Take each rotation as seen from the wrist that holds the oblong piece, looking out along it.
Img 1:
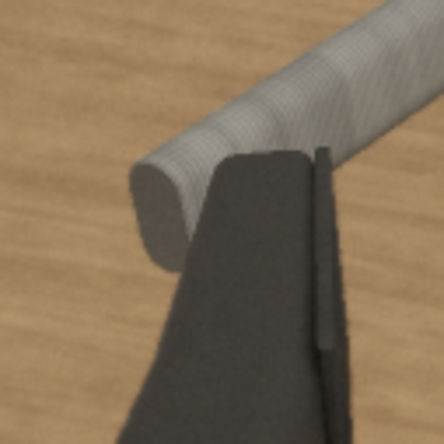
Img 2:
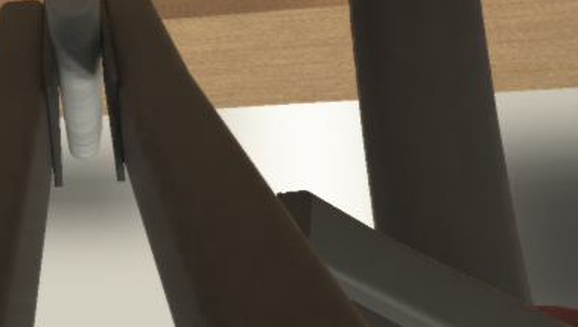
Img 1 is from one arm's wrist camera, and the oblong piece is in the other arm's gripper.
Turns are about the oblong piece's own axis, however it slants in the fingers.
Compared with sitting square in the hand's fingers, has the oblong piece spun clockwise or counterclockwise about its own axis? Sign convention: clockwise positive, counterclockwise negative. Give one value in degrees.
14
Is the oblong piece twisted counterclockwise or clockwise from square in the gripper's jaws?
Clockwise
